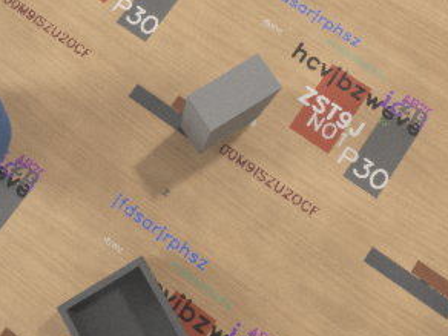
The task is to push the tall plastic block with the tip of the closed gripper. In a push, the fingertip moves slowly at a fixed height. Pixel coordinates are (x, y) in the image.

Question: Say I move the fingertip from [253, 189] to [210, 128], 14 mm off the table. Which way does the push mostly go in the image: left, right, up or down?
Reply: up

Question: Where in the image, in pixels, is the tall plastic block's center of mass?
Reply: [225, 108]

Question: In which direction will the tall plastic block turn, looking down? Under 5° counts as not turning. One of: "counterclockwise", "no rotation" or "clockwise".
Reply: clockwise
